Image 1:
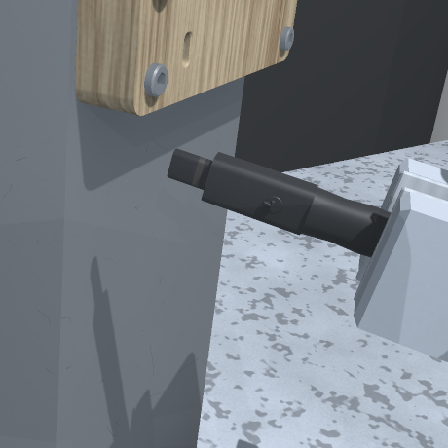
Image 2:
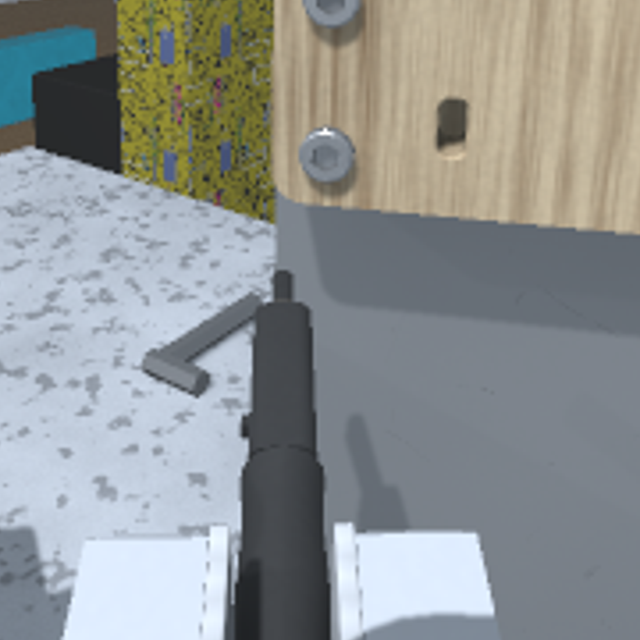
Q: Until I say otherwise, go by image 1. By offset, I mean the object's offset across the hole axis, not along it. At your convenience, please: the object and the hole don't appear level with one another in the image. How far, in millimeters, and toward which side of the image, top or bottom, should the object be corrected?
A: Toward the top, 18 mm
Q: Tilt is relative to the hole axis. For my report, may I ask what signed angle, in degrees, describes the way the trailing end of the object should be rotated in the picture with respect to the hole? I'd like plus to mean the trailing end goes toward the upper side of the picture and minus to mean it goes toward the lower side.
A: +6°
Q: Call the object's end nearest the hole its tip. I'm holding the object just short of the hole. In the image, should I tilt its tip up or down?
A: Down
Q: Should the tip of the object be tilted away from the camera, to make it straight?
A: Yes
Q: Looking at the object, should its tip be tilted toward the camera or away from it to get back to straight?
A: away
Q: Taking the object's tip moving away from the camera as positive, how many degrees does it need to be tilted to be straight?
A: 14°
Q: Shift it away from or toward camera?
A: Away
